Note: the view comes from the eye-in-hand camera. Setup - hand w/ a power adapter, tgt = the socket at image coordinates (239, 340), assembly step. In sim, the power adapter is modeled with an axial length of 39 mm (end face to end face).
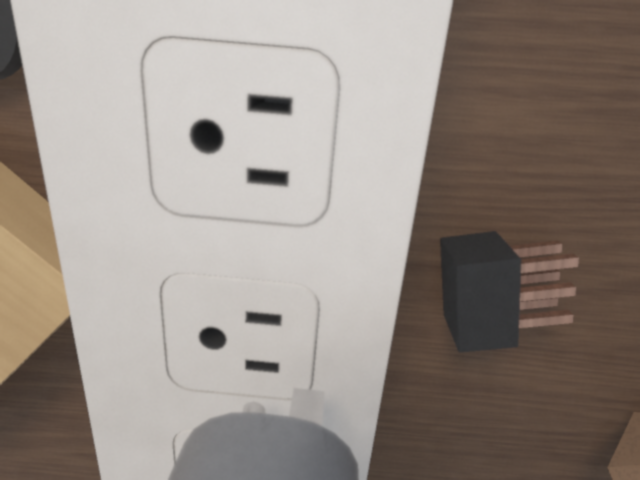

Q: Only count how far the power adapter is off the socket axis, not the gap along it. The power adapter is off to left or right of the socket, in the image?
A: Right
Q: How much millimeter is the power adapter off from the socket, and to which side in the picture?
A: 12.7 mm to the right
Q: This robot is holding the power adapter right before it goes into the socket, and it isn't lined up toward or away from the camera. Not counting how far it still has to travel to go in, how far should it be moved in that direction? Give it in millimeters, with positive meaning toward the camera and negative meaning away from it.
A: +8.8 mm
